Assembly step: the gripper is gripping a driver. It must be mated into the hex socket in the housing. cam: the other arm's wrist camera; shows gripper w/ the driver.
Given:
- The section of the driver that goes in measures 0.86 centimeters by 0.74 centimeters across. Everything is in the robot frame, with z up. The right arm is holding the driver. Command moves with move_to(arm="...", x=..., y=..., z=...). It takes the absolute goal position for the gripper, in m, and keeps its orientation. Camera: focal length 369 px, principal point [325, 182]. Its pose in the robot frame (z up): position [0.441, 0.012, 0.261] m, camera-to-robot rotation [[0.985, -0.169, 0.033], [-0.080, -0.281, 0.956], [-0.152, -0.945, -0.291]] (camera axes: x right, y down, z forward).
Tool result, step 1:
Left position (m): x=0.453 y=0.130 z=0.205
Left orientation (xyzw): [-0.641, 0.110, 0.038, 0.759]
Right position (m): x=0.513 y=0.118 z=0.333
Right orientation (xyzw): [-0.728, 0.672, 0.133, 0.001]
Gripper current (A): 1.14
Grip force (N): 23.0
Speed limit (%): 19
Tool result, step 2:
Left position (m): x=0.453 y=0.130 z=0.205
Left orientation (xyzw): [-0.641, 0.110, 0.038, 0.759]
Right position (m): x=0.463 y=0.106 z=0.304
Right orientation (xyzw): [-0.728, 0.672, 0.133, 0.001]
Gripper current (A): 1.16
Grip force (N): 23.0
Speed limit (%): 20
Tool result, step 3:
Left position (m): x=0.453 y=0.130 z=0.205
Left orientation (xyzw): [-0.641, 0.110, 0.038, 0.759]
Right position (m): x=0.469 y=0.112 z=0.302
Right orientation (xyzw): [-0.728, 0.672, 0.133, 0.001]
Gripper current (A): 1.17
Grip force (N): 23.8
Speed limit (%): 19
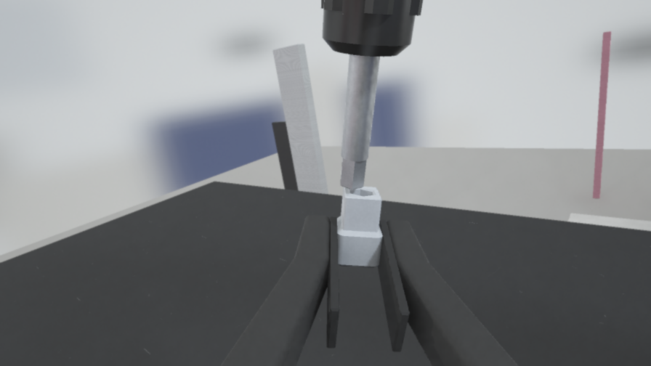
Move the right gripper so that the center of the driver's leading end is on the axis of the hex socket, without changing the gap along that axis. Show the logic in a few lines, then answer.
Now at x=0.469 y=0.112 z=0.302
Move by x=0.004 y=0.000 z=-0.001
x: 0.469 + 0.004 = 0.473
y: 0.112 + 0.000 = 0.112
z: 0.302 - 0.001 = 0.301
Final answer: move_to(arm="right", x=0.473, y=0.112, z=0.301)

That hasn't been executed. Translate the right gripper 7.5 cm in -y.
move_to(arm="right", x=0.469, y=0.037, z=0.302)

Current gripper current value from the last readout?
1.17 A
